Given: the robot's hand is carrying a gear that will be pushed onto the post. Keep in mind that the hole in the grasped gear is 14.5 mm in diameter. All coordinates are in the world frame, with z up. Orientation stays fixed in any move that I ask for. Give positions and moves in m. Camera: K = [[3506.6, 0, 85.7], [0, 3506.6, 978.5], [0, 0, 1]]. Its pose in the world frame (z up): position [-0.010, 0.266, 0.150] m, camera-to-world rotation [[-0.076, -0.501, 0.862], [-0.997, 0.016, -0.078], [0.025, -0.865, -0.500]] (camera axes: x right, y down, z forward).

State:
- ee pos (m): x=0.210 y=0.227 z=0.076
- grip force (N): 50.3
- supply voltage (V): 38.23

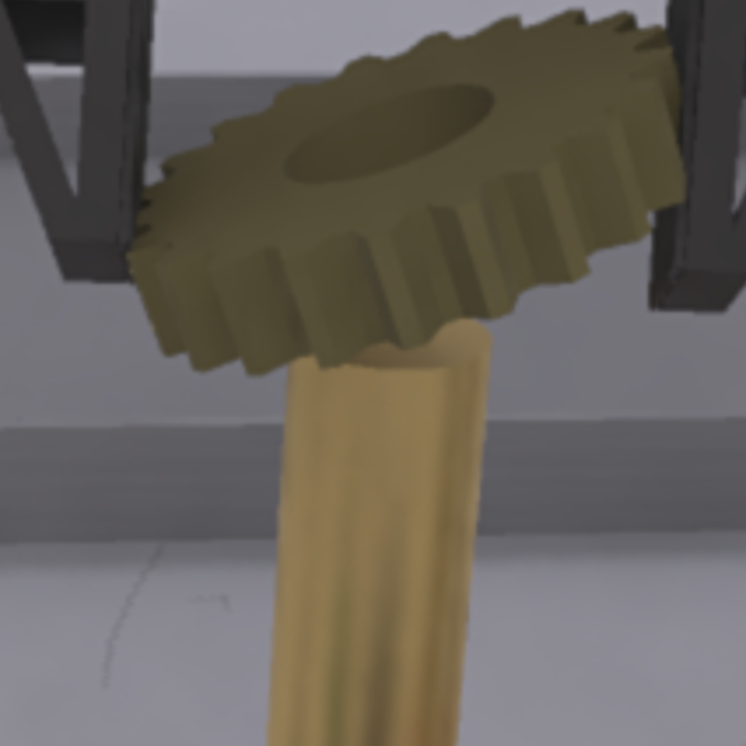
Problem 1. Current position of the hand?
x=0.210 y=0.227 z=0.076
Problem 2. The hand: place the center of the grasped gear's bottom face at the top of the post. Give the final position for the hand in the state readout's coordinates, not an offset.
x=0.211 y=0.228 z=0.069
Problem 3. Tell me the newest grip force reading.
50.3 N
